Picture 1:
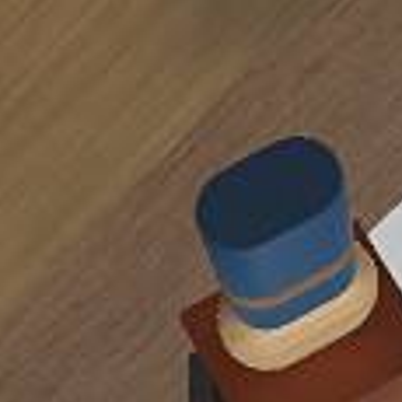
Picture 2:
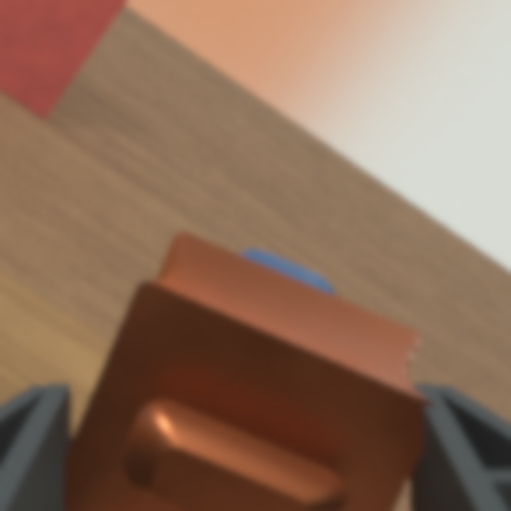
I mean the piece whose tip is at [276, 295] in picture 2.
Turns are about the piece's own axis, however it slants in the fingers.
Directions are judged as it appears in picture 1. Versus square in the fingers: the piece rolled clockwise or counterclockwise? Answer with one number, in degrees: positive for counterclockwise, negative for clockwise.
23.0

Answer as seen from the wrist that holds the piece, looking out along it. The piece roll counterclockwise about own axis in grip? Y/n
no

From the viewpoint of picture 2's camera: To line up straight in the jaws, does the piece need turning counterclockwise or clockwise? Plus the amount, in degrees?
23.0° counterclockwise

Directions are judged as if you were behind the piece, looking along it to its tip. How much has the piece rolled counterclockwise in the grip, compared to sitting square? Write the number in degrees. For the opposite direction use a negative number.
-23.0
